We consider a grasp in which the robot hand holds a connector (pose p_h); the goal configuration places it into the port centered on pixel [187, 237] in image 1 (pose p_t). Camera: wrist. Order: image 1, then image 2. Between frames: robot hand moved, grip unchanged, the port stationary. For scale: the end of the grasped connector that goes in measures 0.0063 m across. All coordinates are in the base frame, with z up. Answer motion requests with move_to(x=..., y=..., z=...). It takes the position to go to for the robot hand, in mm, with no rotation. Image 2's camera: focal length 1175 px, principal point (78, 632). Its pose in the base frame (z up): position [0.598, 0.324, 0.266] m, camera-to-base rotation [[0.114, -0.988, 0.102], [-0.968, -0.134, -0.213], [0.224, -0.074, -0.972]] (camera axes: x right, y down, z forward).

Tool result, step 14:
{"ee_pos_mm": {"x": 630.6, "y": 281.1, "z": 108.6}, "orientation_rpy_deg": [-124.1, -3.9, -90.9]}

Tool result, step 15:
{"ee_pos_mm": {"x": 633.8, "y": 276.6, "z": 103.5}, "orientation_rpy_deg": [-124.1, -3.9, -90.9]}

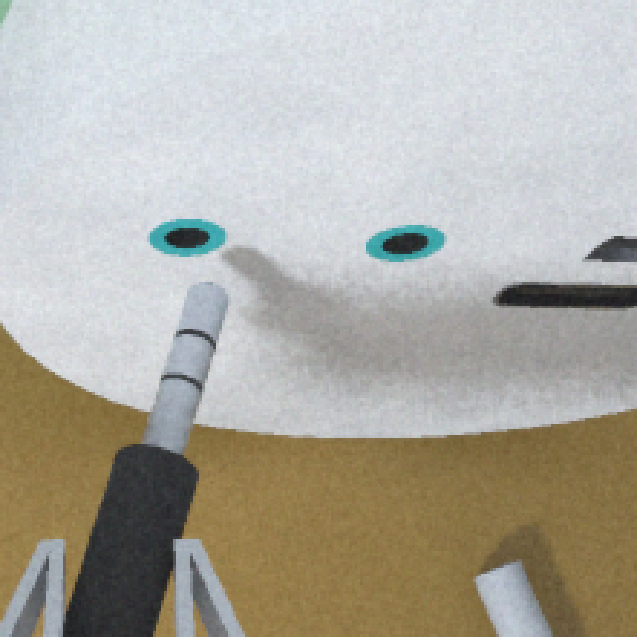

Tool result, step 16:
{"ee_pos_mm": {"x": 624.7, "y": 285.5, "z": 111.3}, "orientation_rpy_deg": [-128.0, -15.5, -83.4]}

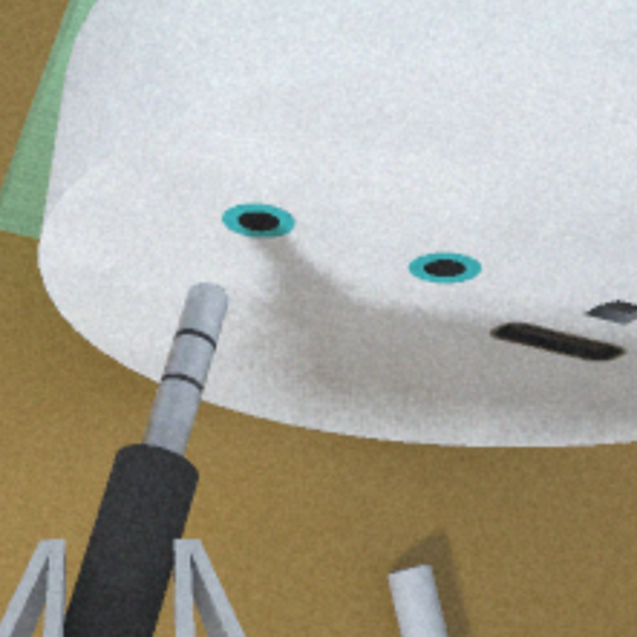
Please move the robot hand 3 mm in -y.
move_to(x=624.7, y=282.5, z=111.3)
